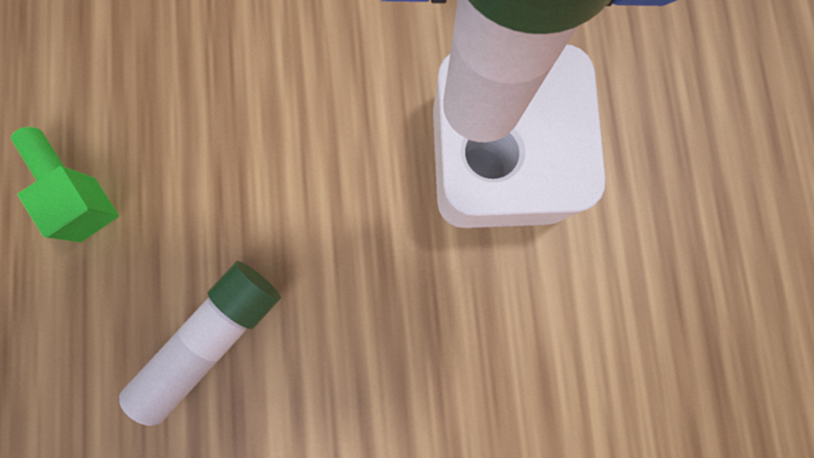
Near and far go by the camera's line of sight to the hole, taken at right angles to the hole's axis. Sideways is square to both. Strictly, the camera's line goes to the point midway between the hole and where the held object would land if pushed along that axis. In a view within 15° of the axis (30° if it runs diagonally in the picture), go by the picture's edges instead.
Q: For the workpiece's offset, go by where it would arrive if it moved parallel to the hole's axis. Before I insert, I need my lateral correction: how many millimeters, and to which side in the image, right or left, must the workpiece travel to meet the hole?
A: 7.7 mm, right

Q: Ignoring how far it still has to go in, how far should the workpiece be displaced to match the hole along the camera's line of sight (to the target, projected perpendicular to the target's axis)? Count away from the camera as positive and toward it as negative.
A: +9.2 mm

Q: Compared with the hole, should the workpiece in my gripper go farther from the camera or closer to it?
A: It should go farther from the camera.

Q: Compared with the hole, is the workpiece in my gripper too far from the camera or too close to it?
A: It's too close to the camera.
